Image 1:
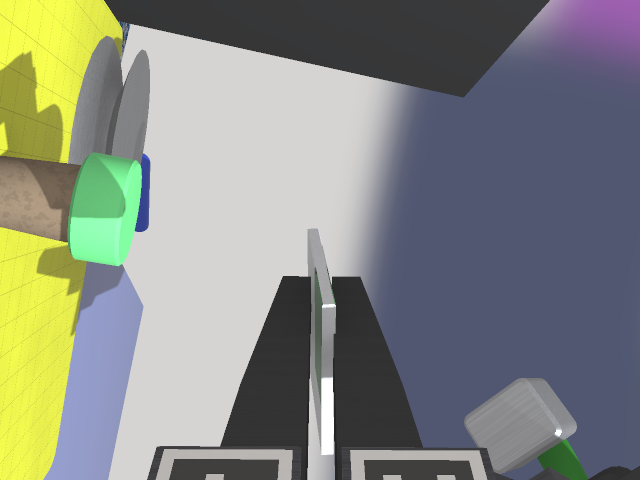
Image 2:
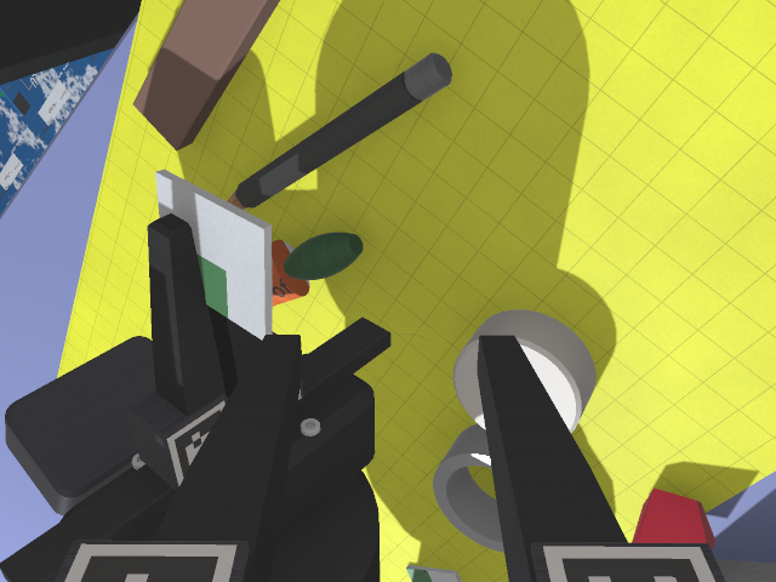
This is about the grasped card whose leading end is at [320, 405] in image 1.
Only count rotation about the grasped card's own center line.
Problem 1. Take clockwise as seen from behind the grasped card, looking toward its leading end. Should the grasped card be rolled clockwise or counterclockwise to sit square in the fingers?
Clockwise

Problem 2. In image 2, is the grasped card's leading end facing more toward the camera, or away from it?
Toward
